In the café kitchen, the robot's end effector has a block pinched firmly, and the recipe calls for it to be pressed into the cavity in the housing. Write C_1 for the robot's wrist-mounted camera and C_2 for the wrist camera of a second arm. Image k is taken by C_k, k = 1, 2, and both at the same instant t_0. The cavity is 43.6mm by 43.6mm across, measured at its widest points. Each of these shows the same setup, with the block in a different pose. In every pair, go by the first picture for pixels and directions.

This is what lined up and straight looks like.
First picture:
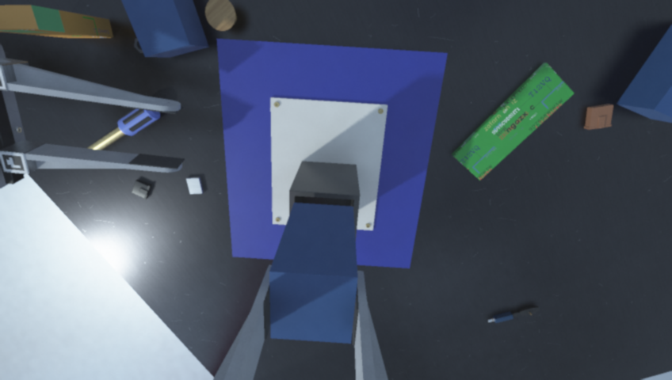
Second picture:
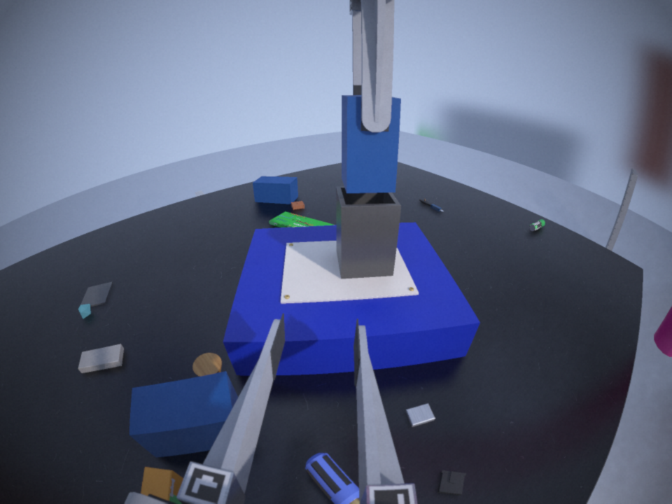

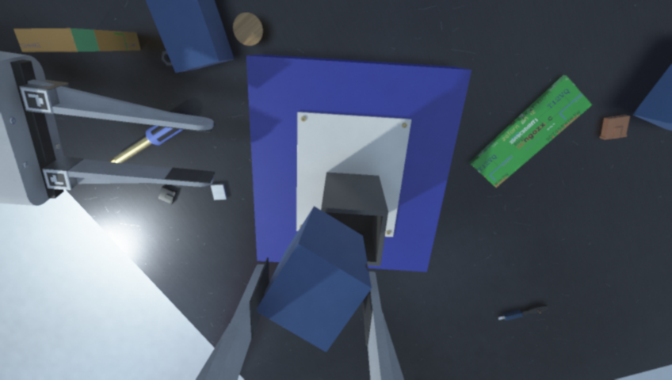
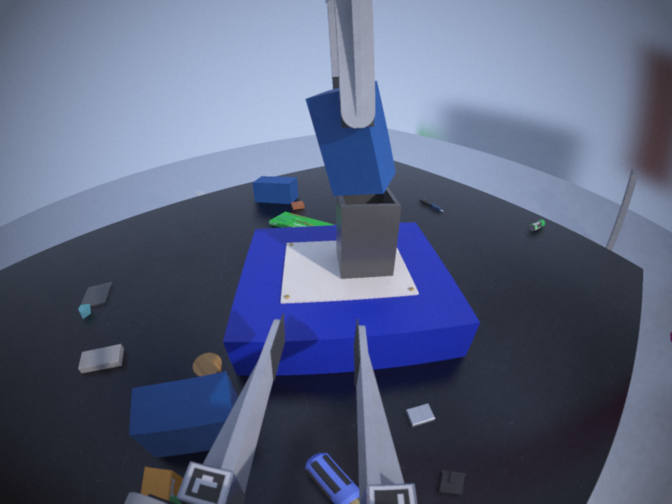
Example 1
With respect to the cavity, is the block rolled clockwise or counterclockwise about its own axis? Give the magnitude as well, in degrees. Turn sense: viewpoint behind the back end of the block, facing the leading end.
28 degrees clockwise
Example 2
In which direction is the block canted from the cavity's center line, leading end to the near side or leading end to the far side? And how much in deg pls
14 degrees to the far side
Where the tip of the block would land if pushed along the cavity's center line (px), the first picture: [324, 230]

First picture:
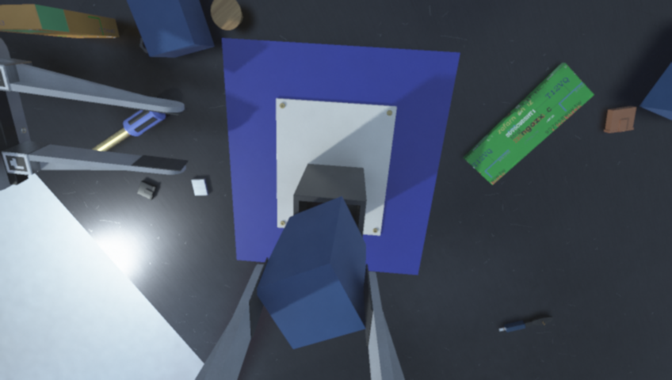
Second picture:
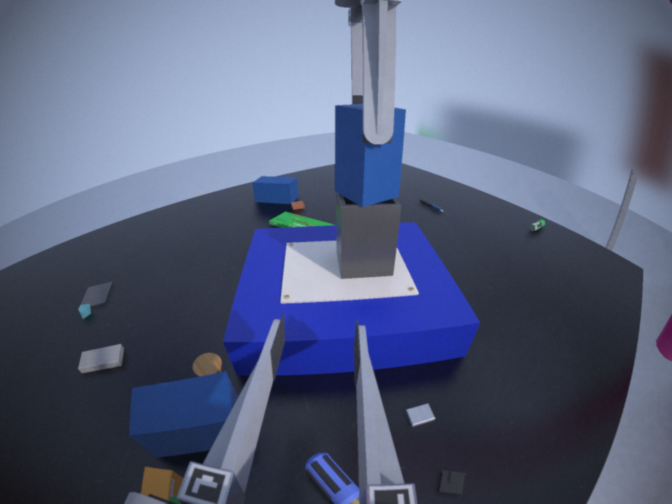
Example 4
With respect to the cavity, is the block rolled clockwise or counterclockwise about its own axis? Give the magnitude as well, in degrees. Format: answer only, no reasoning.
29 degrees counterclockwise
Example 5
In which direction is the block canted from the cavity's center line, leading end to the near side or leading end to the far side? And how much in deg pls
0 degrees
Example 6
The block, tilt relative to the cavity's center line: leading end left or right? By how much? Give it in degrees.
2 degrees right
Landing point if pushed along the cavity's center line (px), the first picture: [328, 229]
